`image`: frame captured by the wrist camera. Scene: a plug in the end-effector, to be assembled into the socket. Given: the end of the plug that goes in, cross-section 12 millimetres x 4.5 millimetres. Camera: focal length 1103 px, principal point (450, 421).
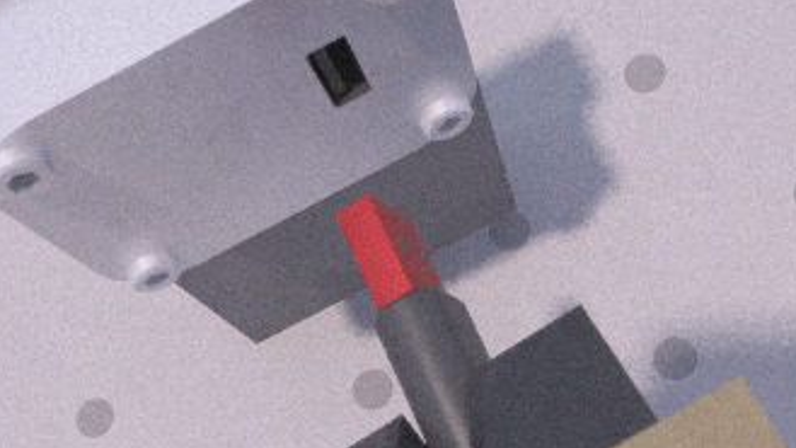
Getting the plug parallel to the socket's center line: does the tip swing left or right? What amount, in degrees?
Left, 1°
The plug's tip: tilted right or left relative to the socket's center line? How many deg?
Right, 1°
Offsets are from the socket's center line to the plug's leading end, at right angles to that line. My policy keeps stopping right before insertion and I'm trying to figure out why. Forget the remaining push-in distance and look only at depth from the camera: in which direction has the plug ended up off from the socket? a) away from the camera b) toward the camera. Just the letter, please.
a
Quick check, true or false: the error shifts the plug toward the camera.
False
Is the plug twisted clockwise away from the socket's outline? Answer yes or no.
No
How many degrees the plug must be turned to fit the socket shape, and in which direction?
12° clockwise
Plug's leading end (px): (374, 216)
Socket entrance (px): (340, 74)
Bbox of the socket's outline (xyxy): [304, 34, 372, 109]
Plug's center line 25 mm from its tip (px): (467, 417)
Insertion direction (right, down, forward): [-0.42, -0.87, 0.24]
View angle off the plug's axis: 66°
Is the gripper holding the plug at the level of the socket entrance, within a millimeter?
No
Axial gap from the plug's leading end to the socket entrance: 16 mm
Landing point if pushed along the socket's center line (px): (317, 98)
